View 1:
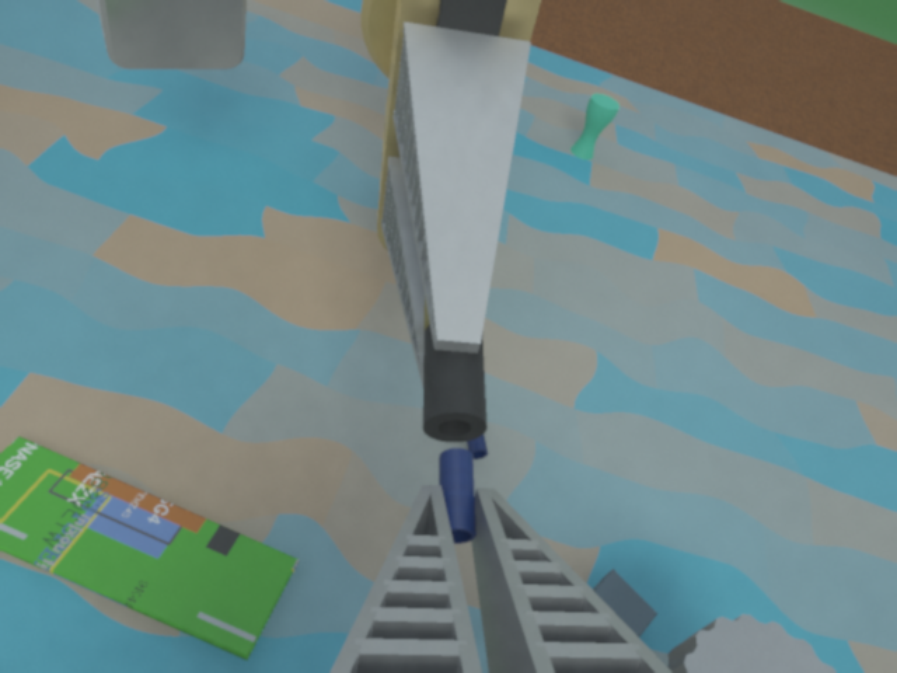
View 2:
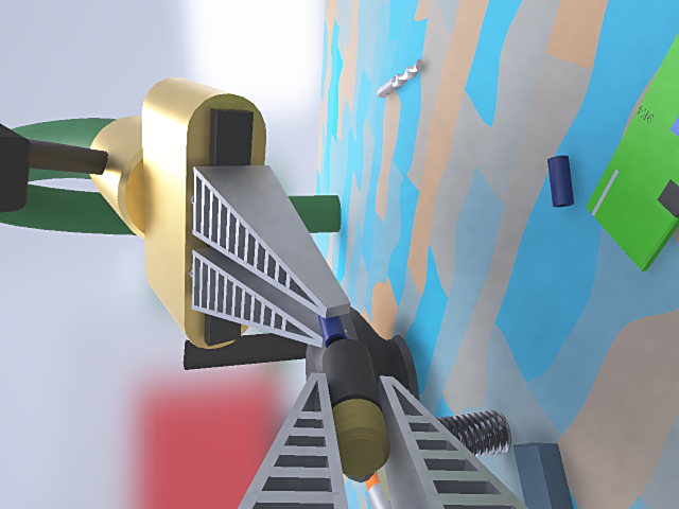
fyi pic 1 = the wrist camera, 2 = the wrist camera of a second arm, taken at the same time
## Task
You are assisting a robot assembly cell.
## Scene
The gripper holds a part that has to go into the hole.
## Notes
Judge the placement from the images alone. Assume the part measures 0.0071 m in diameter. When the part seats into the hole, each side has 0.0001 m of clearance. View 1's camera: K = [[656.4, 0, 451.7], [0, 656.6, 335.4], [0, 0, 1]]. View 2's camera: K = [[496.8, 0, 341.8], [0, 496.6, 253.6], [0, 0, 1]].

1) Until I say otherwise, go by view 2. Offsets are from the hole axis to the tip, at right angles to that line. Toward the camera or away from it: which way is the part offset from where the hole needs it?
Toward
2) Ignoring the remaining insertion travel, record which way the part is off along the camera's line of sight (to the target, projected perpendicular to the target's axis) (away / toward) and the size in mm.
Toward, 0.8 mm
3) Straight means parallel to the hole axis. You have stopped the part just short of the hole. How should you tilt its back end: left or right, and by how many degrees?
Right, 5.8°
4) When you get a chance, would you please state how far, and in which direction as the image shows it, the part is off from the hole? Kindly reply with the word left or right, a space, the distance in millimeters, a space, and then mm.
left 2.2 mm
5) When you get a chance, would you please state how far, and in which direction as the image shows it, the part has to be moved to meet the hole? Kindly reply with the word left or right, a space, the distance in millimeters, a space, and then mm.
right 2.2 mm
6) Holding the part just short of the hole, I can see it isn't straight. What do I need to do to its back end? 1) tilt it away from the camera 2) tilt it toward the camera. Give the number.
1
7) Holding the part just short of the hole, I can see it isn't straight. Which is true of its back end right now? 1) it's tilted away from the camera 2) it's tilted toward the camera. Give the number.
2
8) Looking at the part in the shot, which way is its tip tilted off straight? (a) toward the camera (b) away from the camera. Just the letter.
b
